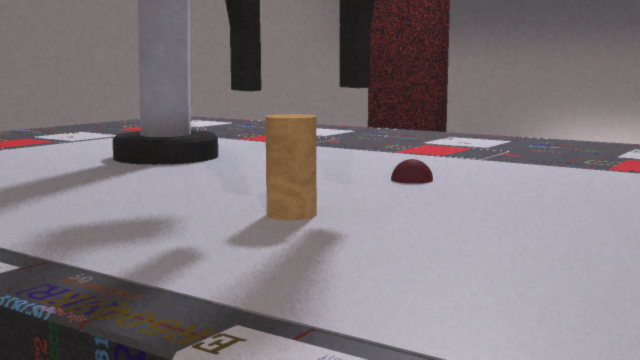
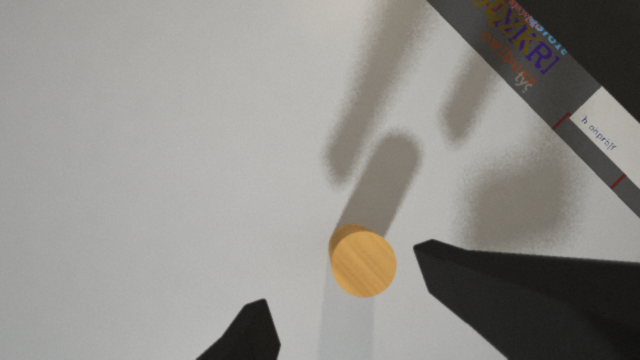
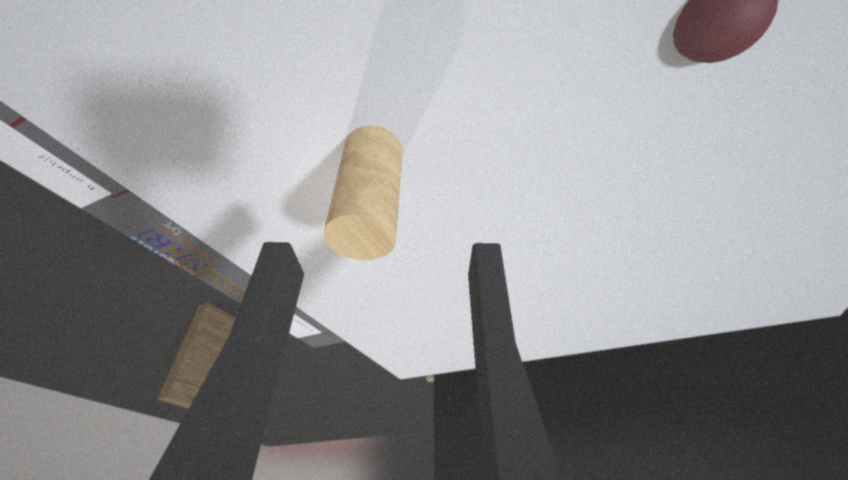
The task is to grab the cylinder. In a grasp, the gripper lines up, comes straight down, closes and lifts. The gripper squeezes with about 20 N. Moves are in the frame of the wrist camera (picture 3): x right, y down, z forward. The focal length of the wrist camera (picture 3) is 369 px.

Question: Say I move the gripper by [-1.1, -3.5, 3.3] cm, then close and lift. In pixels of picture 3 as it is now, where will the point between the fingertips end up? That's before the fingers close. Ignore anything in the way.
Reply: [366, 175]

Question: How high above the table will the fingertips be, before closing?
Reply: 2.2 cm

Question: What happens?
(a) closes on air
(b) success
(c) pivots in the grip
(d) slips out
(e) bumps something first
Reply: b
